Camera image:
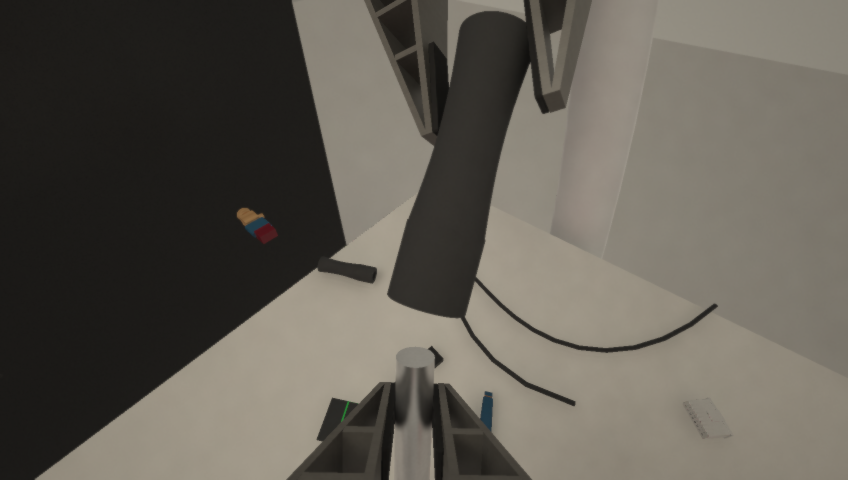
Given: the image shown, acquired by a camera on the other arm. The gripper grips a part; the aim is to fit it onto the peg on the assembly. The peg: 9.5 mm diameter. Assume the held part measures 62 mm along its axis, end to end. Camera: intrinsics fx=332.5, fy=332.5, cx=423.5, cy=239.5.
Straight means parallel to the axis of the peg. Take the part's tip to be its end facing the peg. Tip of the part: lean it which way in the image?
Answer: Right
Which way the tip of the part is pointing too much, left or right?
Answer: It points too much to the left.
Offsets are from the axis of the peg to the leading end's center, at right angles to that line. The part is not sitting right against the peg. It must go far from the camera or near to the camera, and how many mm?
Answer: Far from the camera, by 3.8 mm.
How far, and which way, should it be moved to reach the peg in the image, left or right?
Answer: 2.1 mm left
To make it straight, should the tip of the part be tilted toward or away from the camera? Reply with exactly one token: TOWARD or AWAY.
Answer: AWAY
